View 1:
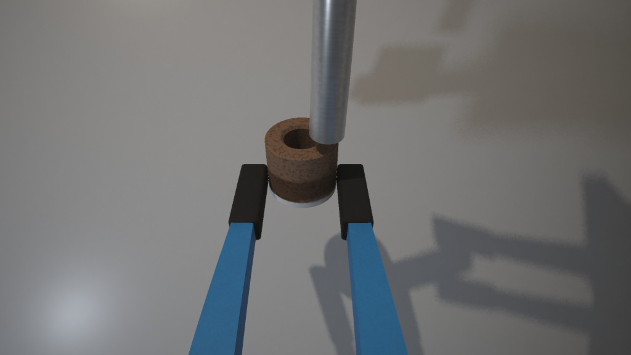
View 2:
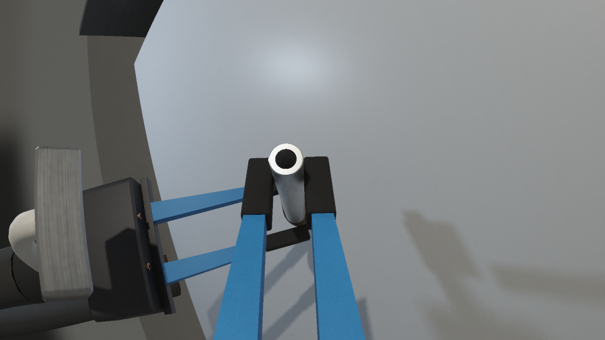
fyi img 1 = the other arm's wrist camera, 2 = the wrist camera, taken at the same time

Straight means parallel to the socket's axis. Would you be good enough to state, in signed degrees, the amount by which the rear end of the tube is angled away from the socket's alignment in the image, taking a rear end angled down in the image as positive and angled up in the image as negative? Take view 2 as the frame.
+1.8°
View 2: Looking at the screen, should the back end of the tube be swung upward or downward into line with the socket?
upward
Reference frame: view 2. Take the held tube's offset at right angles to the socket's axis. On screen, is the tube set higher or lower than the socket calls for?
lower
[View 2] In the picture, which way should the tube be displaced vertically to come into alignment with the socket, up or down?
Up
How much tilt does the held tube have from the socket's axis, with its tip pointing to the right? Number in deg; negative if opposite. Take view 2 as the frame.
1.4
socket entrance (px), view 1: (301, 136)
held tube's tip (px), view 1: (326, 133)
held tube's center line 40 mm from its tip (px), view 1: (333, 18)
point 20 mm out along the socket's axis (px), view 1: (300, 87)
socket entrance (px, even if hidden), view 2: (302, 199)
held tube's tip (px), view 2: (295, 213)
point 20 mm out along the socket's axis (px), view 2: (302, 190)
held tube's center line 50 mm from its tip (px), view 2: (291, 193)
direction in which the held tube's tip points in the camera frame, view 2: [0.03, 0.32, 0.95]
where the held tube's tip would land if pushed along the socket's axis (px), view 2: (295, 215)
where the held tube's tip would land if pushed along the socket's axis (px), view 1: (326, 147)
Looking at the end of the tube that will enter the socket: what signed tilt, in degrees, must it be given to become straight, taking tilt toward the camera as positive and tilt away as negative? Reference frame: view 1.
1.8°
